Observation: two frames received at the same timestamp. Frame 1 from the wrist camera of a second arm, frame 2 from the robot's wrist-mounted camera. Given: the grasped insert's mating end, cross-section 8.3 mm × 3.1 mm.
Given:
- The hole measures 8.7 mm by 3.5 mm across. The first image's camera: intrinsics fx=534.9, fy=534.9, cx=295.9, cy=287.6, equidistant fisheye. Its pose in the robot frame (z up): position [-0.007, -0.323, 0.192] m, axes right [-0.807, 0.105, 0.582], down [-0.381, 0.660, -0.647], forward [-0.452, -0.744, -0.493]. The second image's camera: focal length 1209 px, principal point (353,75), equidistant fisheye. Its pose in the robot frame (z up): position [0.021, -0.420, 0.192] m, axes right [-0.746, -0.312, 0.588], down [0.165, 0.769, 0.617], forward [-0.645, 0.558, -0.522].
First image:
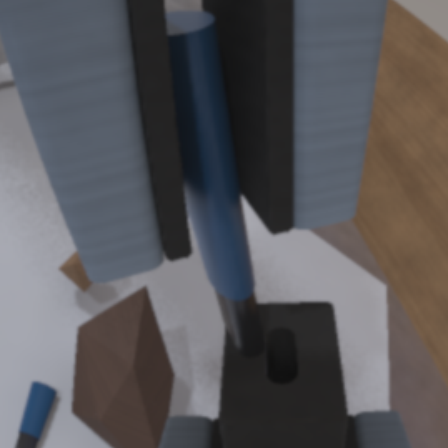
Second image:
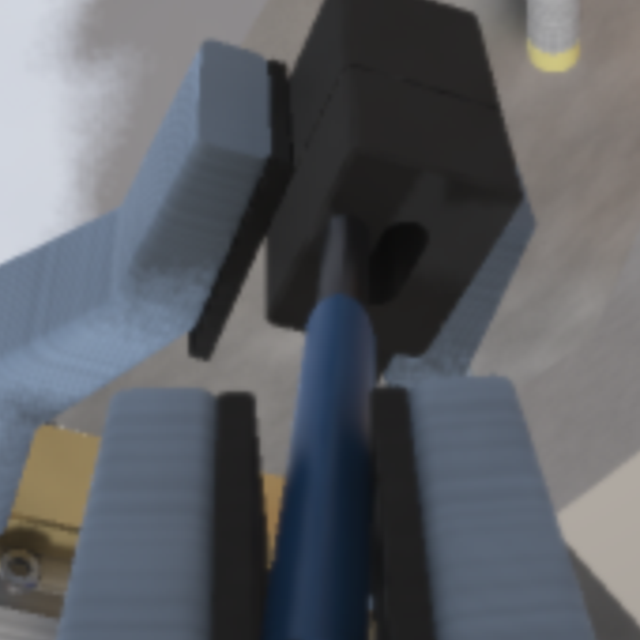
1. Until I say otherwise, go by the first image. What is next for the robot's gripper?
Tilt the grasped insert's back end 6 degrees right, pivoting on its tip. Turn it 22 degrees clockwise, as seen from its back end. Shift the grasped insert 4 mm right and 2 mm closer to the camera. Then guide it straight in.

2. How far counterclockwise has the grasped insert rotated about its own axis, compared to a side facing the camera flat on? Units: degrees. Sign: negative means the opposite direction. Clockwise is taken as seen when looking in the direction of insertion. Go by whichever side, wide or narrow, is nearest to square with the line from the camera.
10
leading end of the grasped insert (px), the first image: (244,333)
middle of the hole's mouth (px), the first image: (281,354)
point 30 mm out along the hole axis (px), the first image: (275,88)
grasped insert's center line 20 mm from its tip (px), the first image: (206,172)
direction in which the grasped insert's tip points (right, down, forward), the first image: [0.11, 0.76, 0.64]
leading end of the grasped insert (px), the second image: (347,258)
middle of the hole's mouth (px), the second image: (390,264)
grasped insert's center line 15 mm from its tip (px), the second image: (333,421)
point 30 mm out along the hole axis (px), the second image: (432,632)
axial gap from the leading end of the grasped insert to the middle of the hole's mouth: 2 mm
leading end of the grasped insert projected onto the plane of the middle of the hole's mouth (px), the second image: (345,238)
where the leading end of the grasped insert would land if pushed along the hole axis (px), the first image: (245,346)
